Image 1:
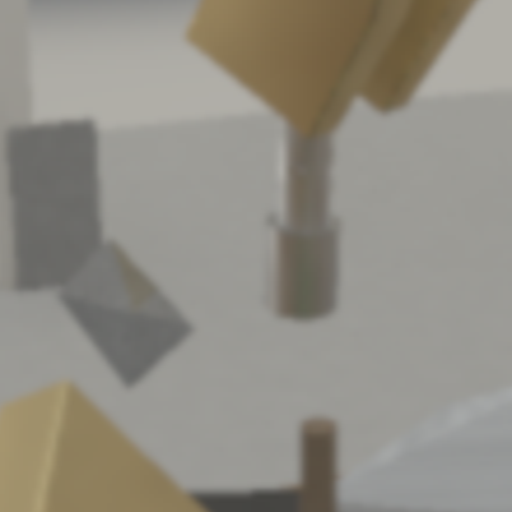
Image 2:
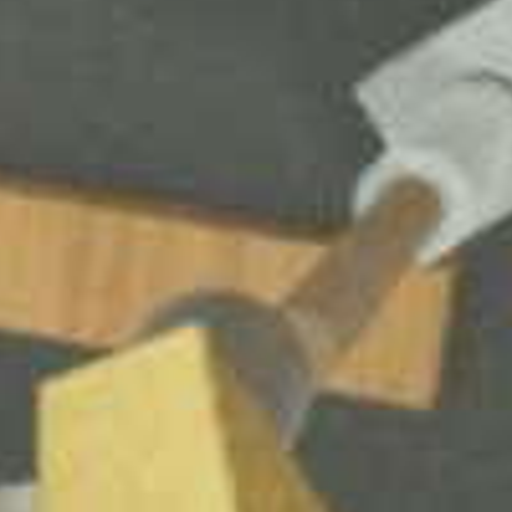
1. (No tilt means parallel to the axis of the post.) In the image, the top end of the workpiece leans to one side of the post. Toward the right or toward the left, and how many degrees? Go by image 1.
Toward the right, 3°
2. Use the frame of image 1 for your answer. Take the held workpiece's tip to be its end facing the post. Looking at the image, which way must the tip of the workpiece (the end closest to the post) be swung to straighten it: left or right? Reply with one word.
right
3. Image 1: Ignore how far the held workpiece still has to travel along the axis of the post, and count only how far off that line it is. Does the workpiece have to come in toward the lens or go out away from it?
in
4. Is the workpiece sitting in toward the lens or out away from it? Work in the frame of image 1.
out
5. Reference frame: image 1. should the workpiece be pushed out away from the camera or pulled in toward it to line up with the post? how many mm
pulled in toward the camera, 1.7 mm
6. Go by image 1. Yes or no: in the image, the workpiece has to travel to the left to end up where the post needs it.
No
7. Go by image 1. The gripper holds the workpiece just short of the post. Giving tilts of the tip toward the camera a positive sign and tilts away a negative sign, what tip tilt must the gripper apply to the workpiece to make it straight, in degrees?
+4°
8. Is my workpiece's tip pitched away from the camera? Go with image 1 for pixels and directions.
Yes.
